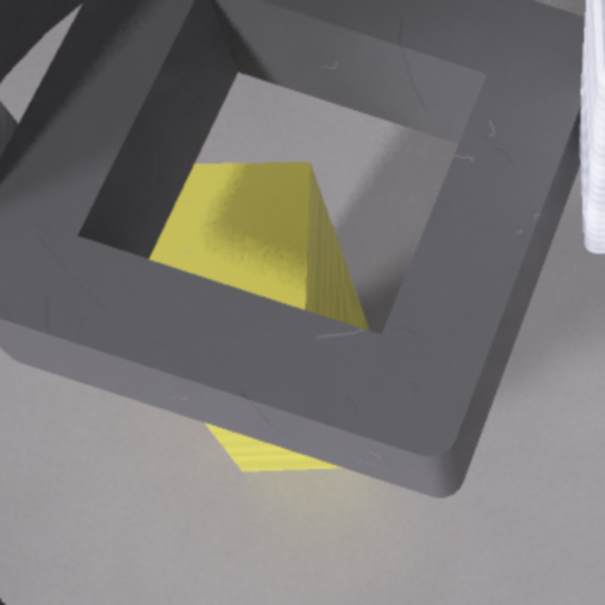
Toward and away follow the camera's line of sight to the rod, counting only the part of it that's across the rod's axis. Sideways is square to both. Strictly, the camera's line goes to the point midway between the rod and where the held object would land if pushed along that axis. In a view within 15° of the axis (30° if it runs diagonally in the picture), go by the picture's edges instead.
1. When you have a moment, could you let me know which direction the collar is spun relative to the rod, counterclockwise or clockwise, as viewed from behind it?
Clockwise
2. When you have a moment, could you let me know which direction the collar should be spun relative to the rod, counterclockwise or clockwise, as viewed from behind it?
Counterclockwise
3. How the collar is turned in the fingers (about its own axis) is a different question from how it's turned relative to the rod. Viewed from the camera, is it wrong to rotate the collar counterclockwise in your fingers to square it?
No
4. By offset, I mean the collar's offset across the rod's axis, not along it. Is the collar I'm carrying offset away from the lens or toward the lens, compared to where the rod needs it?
It's offset toward the lens.
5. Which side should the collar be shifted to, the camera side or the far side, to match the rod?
The far side, 13.8 mm.
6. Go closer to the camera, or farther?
Farther.
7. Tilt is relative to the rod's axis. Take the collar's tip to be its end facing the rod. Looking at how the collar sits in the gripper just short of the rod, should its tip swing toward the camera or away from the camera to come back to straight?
Its tip should swing 3.8° toward the camera.
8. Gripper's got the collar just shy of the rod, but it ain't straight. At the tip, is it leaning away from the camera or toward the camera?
Away
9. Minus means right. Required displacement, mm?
9.8 mm
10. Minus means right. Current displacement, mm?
-9.8 mm
